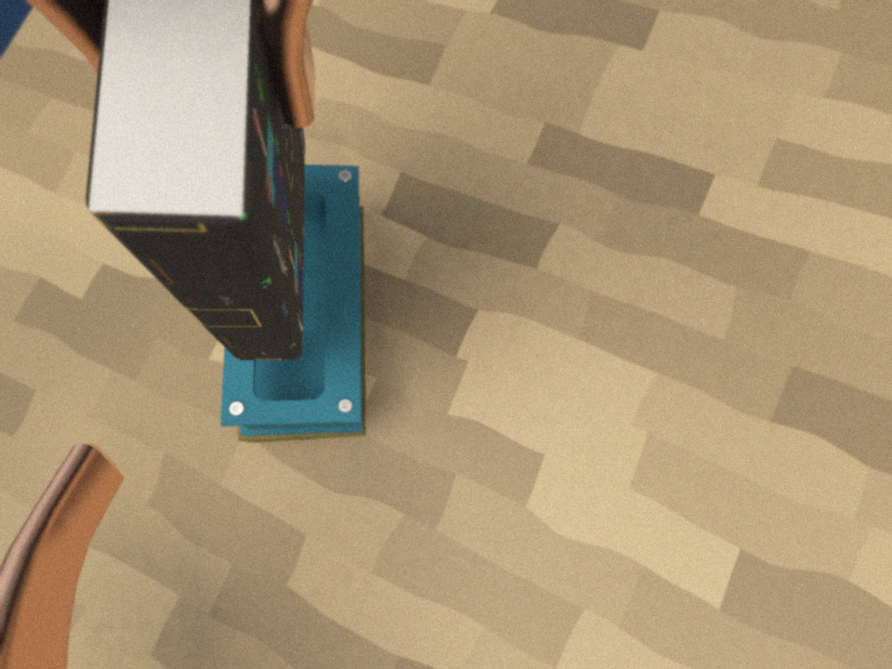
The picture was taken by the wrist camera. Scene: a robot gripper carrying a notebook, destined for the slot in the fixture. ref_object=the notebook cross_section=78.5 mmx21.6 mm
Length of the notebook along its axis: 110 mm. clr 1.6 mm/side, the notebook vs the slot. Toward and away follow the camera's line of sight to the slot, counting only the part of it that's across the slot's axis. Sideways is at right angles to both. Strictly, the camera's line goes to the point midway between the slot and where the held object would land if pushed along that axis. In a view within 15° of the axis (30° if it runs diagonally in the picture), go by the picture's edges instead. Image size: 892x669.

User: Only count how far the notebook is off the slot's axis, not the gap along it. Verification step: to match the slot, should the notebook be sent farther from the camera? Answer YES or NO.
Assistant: NO
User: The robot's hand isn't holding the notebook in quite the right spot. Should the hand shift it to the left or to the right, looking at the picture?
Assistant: It should shift it to the right.
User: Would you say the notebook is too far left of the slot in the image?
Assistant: Yes
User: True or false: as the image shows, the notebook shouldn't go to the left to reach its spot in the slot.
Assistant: True
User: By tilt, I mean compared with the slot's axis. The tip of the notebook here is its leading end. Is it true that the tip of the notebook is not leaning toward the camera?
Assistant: Yes
